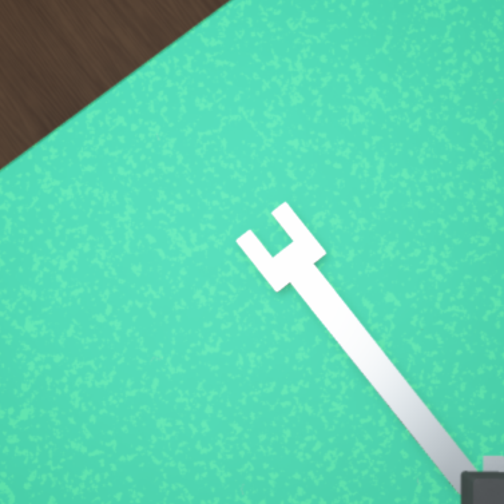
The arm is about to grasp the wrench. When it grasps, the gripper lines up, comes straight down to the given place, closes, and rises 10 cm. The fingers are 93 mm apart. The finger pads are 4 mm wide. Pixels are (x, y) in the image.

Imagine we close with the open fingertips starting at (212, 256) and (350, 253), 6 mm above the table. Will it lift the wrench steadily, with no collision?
No.
